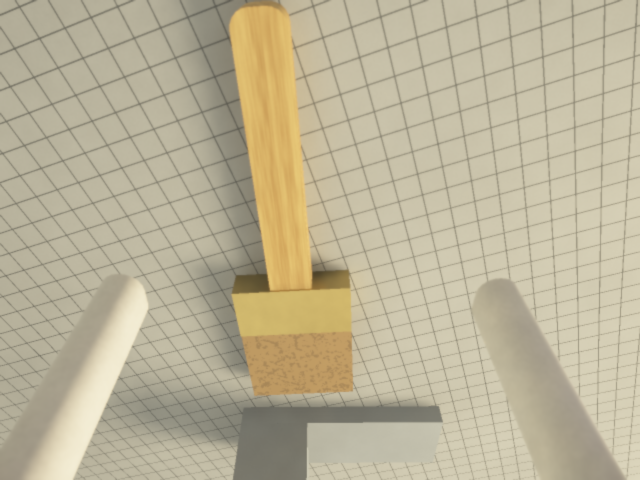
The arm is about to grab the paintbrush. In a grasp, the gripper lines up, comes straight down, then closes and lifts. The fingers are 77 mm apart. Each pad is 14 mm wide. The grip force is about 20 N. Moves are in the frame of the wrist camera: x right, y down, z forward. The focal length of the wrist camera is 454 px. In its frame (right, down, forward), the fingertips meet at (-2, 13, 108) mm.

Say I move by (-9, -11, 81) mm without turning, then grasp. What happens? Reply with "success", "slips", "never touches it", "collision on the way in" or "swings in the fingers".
success

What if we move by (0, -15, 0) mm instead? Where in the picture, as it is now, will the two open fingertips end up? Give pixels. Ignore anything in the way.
(147, 232) and (472, 236)

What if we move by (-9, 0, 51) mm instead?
(177, 276) and (397, 278)
